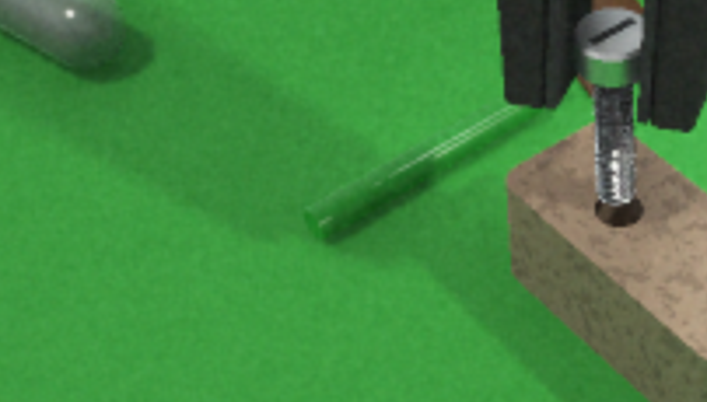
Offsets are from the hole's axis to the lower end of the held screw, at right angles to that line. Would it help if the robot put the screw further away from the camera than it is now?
No
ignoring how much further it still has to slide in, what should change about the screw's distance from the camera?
make it closer
